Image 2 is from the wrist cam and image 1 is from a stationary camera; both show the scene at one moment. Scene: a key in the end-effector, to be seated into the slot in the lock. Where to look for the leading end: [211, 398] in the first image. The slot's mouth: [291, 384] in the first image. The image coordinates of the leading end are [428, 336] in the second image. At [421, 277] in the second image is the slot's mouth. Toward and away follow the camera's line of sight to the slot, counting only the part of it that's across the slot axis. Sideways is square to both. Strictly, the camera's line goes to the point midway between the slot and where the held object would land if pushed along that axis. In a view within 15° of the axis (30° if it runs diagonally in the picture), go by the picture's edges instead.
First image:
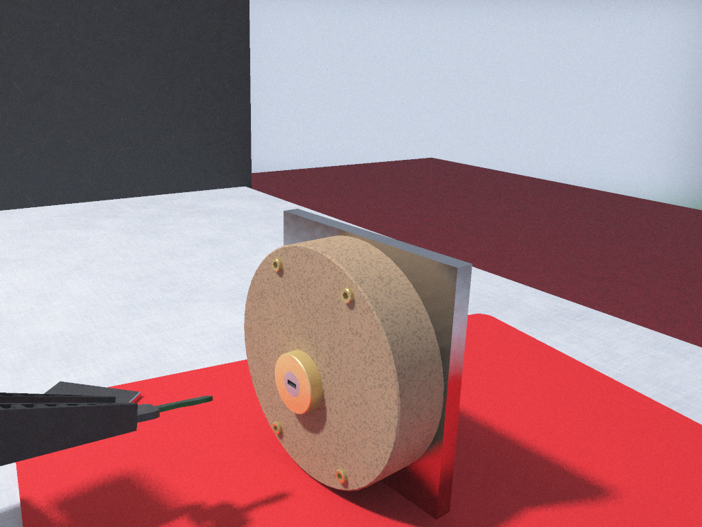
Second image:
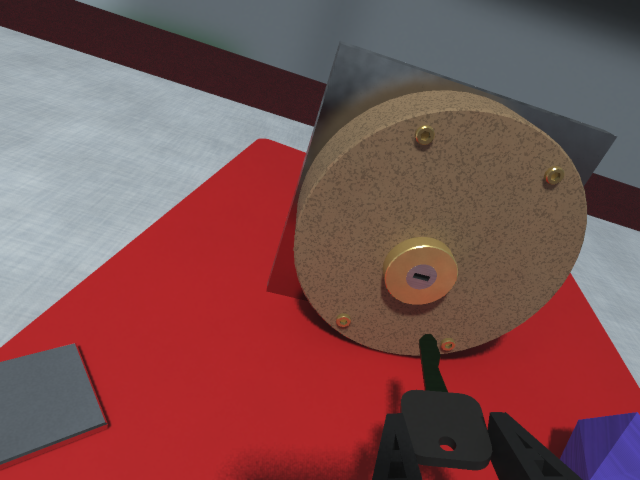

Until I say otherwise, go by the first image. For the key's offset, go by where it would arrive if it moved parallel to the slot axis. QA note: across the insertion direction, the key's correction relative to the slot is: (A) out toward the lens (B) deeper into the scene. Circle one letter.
A
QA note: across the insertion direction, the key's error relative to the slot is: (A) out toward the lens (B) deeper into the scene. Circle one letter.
B
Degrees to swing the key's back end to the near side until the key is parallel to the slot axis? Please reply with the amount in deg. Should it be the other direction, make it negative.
5.3
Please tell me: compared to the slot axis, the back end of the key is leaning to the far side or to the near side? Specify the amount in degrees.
5.3 deg to the far side
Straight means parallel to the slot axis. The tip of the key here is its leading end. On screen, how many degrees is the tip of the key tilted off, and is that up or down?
6.9°, down
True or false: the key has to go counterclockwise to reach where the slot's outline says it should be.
False.
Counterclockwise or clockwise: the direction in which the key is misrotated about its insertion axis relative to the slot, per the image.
counterclockwise
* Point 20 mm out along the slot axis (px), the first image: [255, 397]
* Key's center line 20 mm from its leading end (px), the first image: [166, 407]
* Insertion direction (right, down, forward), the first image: [0.76, -0.17, 0.63]
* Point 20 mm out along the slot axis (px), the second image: [432, 310]
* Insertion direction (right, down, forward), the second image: [-0.01, -0.52, 0.85]
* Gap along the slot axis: 0.0379 m
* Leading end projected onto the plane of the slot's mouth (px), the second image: [407, 267]
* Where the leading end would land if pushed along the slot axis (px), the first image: [283, 373]
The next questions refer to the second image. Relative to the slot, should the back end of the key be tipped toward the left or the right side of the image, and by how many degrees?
Toward the right side, 4.7 degrees
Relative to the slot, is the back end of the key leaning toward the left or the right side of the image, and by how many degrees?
Toward the left side, 4.7 degrees
